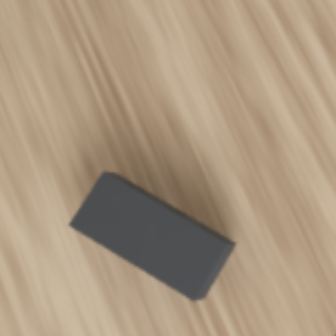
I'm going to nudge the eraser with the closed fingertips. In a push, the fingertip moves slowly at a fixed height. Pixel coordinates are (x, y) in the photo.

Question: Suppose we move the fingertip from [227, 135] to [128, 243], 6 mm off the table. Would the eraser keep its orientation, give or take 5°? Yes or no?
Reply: No
